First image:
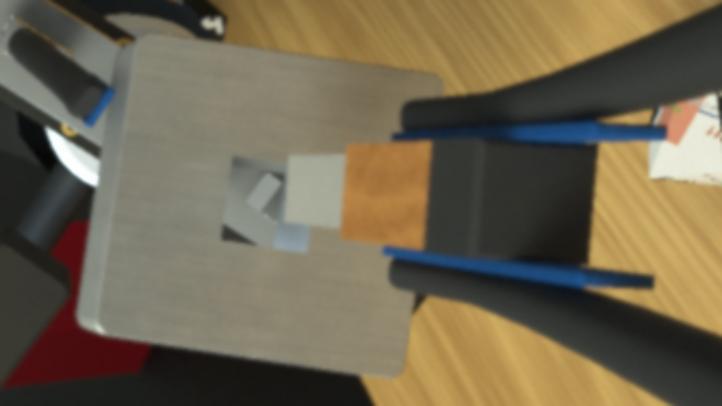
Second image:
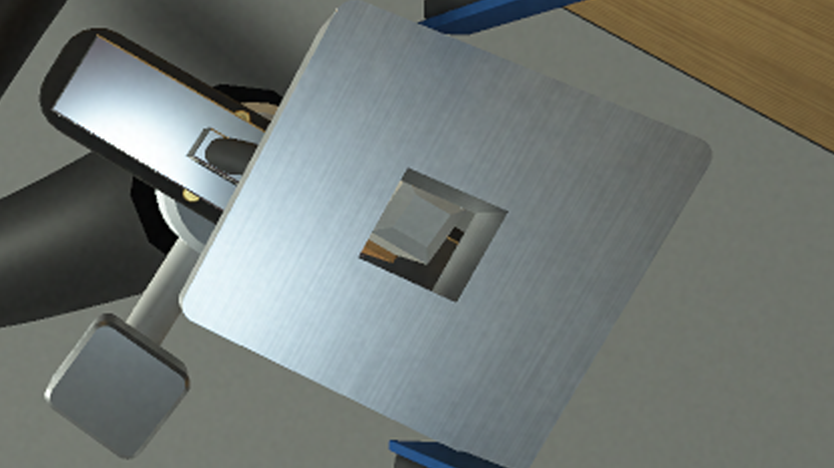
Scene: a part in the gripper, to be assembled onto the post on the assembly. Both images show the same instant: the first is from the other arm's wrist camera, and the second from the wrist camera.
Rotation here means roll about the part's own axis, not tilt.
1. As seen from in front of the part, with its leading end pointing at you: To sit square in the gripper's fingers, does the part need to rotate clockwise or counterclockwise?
Clockwise

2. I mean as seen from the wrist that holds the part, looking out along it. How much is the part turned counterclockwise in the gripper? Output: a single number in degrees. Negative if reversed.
-24

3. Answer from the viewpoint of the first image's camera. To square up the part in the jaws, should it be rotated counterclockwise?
No
